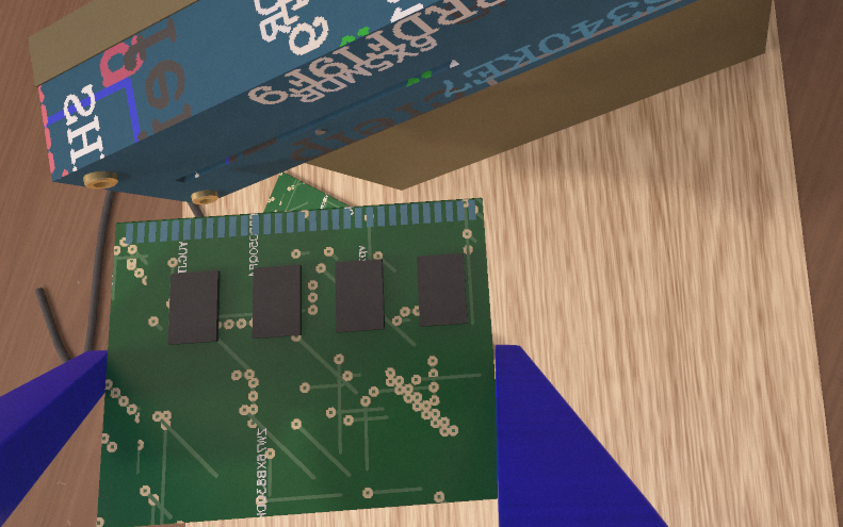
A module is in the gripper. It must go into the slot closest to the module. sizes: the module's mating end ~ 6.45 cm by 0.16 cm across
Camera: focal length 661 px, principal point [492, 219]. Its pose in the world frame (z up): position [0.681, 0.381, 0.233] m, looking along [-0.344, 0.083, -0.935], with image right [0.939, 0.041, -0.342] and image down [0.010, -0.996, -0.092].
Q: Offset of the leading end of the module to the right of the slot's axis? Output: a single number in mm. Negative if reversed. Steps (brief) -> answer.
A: Leading end at [301, 210], slot at [307, 126]
Gap along the axis ≈ 18.5 mm
Pushed straight in, it lands at [280, 115]
Its miss has a component of 24.4 px to the left
Scale that way ≈ 5.48 px/mm
Offset = 24.4 / 5.48 = 4.5 mm
So: -4.5

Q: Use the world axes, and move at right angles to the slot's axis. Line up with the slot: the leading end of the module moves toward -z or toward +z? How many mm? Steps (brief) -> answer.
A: Move to the right ≈ 4.5 mm, along [0.80, 0.27, -0.54]
Move further from the camera ≈ 7.3 mm, along [-0.51, -0.17, -0.84]
z: 4.5 × -0.54 + 7.3 × -0.84 = -8.6 mm
So: -z, 8.6 mm

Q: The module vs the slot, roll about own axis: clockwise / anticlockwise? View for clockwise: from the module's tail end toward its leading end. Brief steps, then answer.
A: Across its leading end, its midline runs from [124, 223] to [476, 198]
Matched to the slot, that would run from [167, 235] to [461, 181]
So it's rolled about 21° clockwise
So: clockwise

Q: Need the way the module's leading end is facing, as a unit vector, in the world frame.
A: [-0.16, 0.98, -0.10]

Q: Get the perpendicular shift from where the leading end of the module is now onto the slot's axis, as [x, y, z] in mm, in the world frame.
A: [-0.1, -0.1, -8.5]

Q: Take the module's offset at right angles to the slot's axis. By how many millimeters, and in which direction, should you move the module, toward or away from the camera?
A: 7.3 mm away from the camera

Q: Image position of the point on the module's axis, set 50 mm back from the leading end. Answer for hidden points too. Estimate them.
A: [302, 513]

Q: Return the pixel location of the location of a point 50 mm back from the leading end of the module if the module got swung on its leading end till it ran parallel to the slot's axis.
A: [365, 499]

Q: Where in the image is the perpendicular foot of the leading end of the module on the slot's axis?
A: [328, 215]
